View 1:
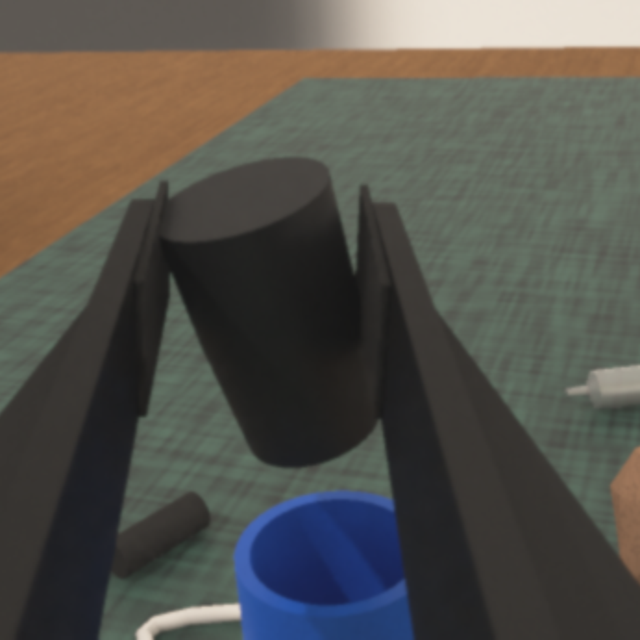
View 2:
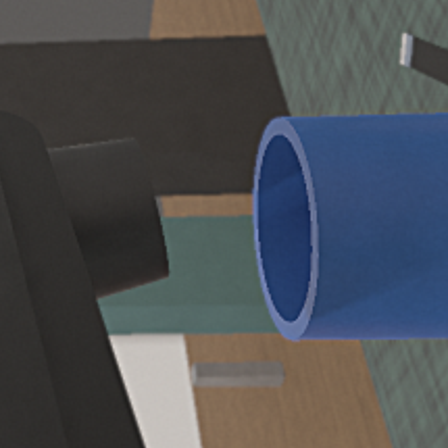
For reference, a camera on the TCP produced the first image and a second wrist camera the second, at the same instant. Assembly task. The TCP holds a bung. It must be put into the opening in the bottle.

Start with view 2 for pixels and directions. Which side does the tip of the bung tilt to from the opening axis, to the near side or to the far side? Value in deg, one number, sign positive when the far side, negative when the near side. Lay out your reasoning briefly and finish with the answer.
If it were straight, the bung would be seen about 82° from end-on
It's seen about 85° from end-on
Its back end leans 85 - 82 = 3° to the far side, so its tip points to the near side
=> -3
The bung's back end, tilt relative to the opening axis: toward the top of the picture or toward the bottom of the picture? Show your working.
Tip at (150, 207)
10 mm back along its center line: (74, 223)
If it were straight, that would be at (72, 208)
The difference has a component of 15.1 px toward the bottom of the picture
At about 7.71 px/mm, that's 15.1 / 7.71 = 2.0 mm
Its back end leans asin(2.0 / 10) = 12° that way, so its tip points toward the top of the picture
=> down
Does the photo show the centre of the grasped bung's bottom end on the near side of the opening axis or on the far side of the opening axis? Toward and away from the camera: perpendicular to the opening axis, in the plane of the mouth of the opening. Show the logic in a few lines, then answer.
View 2: tip at (150, 207), opening at (281, 227)
View 1: tip at (314, 423), opening at (333, 548)
Let g be the gap along the axis, d the offset away from view 2's camera, and s the offset downward in view 2
s ≈ -2.8 mm
In view 2 it looks 15.9 mm out along the axis: 0.96 g + 0.27 d = 15.9
In view 1 it looks -1.2 mm across the axis (right is positive): -0.52 d - 0.85 s = -1.2
Solving: g = 14.6 mm, d = 6.9 mm
=> far side
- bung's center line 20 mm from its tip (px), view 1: (272, 296)
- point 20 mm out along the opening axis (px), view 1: (322, 414)
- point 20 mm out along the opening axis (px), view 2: (114, 230)
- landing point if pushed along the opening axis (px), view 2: (265, 204)
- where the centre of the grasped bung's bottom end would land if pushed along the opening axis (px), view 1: (322, 516)
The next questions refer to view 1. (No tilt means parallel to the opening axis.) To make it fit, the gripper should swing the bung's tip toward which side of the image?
Left
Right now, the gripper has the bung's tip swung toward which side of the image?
Right
